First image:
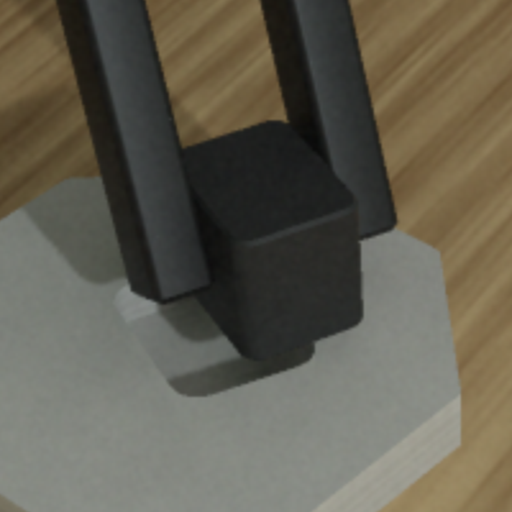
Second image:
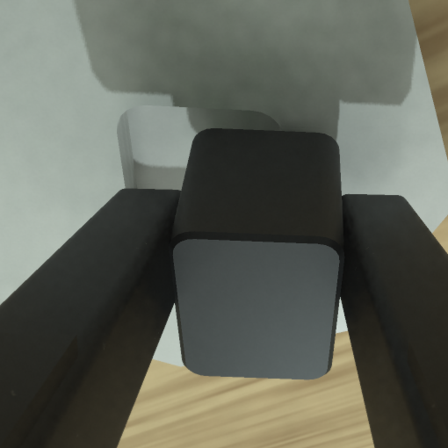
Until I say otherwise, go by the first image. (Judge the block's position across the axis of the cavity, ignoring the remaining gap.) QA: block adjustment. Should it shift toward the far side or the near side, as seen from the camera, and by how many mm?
Near side, 5 mm
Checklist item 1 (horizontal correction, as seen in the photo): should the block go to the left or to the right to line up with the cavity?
Left
